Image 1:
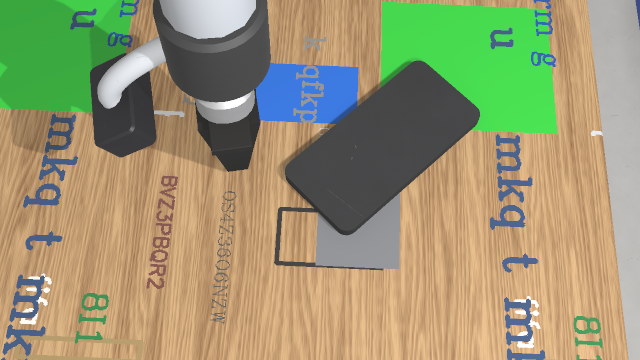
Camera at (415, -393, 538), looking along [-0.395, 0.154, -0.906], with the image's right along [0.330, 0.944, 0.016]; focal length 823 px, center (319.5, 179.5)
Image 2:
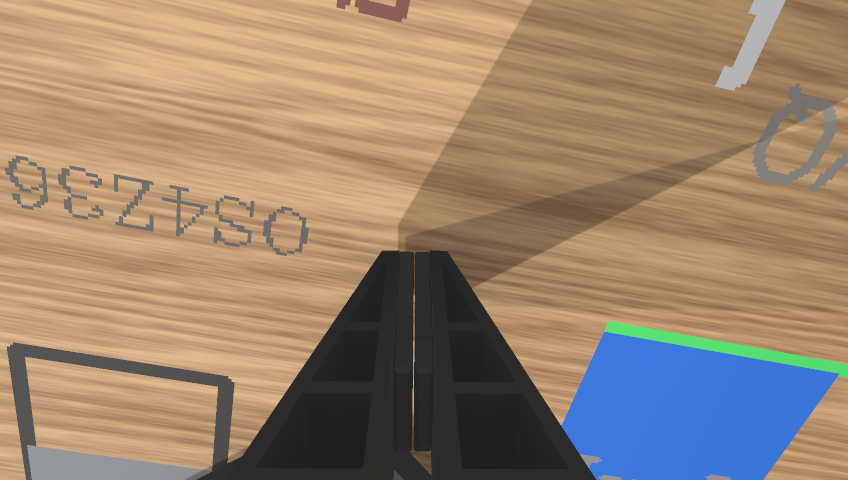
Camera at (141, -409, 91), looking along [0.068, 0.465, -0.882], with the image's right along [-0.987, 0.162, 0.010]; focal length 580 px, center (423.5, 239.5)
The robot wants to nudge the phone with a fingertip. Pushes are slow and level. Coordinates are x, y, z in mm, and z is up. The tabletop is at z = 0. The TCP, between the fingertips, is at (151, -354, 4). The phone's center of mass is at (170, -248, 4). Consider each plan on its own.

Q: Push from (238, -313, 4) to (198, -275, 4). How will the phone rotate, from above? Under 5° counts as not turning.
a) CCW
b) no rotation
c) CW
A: b

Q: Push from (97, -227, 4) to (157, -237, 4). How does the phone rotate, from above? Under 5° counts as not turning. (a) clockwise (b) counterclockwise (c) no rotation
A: a

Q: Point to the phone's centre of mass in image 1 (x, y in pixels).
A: (383, 144)

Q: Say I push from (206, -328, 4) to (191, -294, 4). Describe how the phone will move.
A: It slides along with almost no turn.

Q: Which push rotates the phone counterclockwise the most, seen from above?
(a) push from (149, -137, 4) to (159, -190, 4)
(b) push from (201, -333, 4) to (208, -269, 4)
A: (b)

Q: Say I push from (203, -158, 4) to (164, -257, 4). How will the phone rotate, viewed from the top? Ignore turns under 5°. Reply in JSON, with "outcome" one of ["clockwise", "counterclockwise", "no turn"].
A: {"outcome": "counterclockwise"}

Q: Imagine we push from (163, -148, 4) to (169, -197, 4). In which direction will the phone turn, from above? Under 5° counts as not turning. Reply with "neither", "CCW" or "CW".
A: neither

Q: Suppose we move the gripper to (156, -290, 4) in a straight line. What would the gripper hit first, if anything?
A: The phone

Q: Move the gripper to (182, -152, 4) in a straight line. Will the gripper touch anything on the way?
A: Yes

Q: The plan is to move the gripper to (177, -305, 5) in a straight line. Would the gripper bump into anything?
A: Yes.

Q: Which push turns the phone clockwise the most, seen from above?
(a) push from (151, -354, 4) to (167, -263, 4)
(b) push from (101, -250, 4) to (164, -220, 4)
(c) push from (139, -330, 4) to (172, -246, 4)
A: (b)
